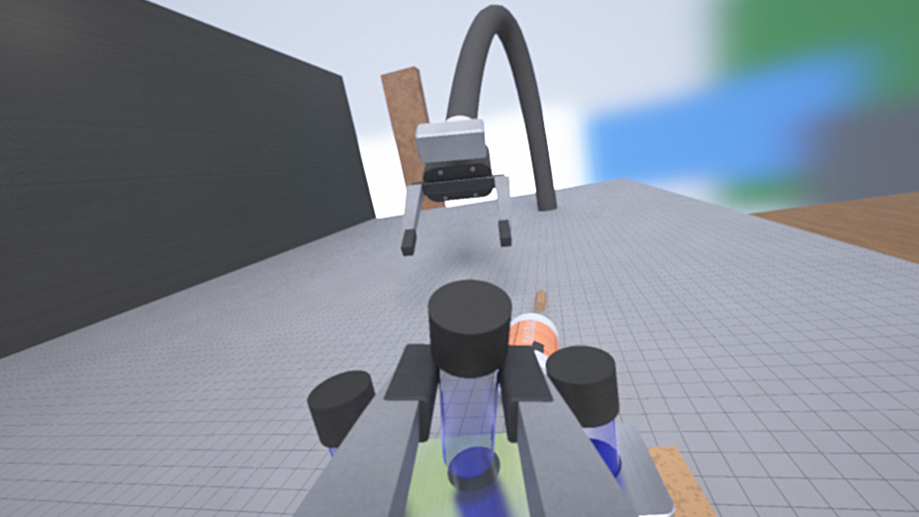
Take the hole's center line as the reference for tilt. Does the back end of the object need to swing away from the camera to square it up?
Yes

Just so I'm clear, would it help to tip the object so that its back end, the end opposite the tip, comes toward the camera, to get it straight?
No

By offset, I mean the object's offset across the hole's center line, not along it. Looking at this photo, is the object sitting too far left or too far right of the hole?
It's sitting too far left.

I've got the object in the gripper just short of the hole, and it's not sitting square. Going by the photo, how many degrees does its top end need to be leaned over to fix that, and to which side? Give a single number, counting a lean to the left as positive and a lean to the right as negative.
7°

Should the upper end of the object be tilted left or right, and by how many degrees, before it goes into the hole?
Left, 7 degrees

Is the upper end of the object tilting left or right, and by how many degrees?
Right, 7 degrees
